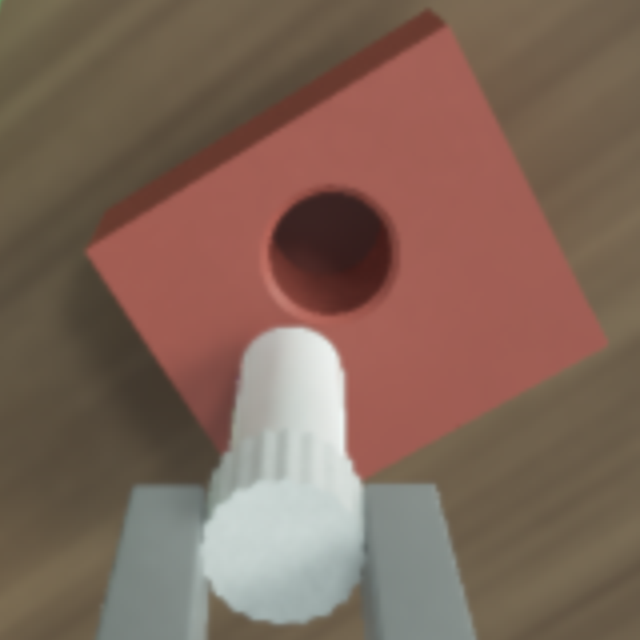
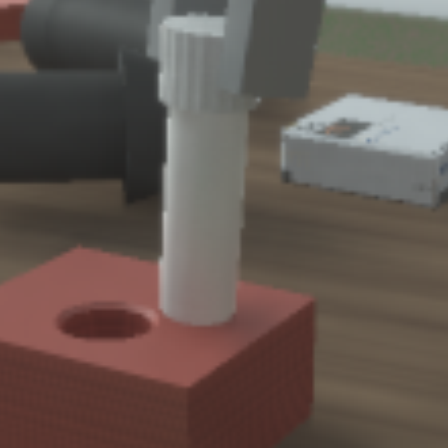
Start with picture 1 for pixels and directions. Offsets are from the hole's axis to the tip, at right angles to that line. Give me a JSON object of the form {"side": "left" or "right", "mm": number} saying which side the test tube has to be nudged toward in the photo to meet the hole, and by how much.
{"side": "right", "mm": 4.9}

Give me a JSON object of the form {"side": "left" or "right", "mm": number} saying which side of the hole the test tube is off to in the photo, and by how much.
{"side": "left", "mm": 4.9}

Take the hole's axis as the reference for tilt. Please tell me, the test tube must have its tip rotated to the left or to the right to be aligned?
To the left.

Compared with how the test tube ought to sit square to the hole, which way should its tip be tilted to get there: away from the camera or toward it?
Away from the camera

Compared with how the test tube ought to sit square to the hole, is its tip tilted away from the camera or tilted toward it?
Toward it

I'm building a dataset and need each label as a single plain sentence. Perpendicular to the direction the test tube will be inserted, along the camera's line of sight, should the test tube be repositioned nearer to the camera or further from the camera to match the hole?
It should be repositioned nearer to the camera.
